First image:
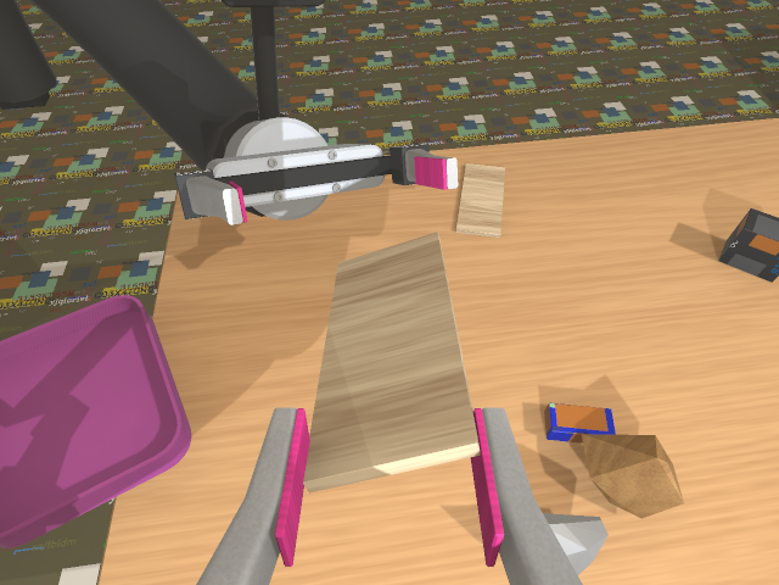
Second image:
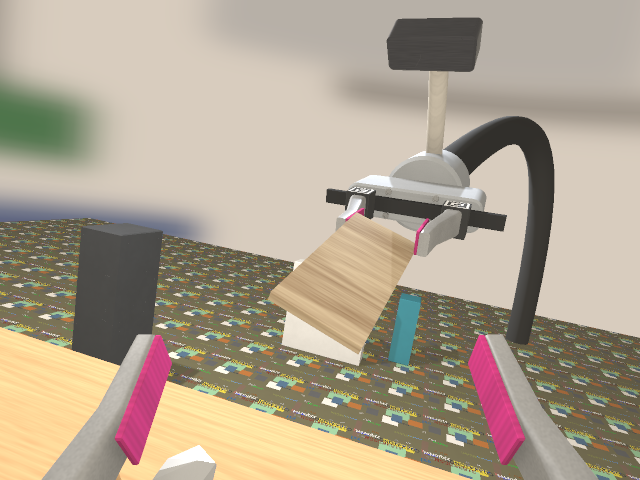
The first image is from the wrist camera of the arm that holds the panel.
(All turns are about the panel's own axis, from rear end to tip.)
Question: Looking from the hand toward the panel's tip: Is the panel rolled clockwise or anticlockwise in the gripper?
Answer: Anticlockwise
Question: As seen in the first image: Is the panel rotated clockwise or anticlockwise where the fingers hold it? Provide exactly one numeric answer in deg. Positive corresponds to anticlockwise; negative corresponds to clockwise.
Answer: +19
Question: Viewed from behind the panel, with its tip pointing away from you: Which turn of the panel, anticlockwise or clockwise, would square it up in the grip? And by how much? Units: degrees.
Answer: 19° clockwise
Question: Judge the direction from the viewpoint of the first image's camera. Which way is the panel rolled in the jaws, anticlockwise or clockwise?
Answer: Anticlockwise
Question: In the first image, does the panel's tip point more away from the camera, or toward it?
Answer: Away
